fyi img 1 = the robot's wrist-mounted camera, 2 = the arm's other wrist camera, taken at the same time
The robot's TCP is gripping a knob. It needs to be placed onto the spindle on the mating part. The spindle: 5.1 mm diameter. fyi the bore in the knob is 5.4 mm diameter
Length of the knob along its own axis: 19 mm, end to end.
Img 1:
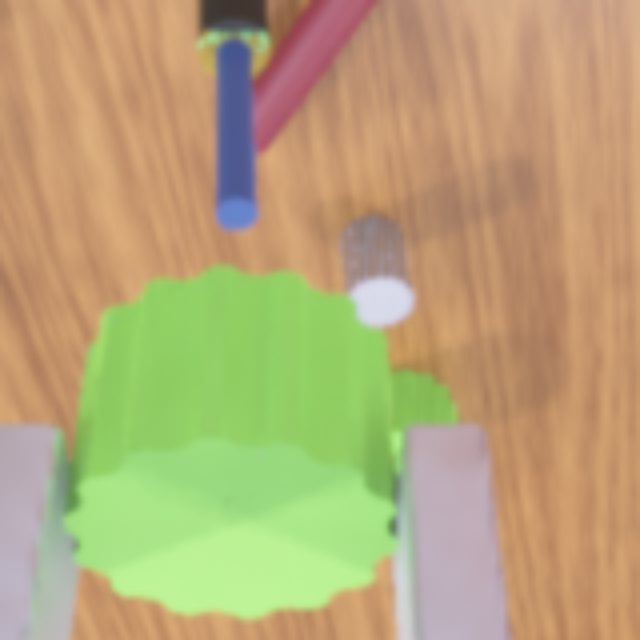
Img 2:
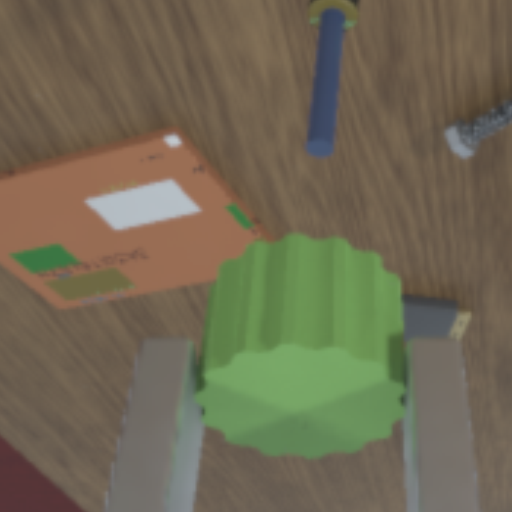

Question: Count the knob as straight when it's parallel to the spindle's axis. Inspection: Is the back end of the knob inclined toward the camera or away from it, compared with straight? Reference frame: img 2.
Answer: The back end is inclined 7° toward the camera.
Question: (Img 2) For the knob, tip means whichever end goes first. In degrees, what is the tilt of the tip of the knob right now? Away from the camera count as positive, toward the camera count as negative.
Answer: +7°
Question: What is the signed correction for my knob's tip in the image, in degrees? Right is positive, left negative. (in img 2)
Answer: 3°
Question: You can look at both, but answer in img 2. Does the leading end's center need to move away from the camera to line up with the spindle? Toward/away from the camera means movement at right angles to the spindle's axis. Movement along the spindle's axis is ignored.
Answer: No
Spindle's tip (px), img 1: x=236, y=214
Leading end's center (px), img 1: x=239, y=364
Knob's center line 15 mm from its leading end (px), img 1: x=233, y=496
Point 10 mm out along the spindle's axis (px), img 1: x=237, y=271
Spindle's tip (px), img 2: x=319, y=148
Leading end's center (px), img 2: x=306, y=297
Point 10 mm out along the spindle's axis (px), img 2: x=315, y=193
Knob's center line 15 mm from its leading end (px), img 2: x=302, y=380
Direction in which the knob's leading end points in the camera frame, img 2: [0.00, -0.65, 0.76]
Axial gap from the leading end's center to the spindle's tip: 28 mm
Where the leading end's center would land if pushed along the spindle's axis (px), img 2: x=319, y=161
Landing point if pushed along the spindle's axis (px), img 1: x=236, y=190
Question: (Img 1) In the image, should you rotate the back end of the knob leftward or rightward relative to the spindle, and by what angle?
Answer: Rightward, 3°
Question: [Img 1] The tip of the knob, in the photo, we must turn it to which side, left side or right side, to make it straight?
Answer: left
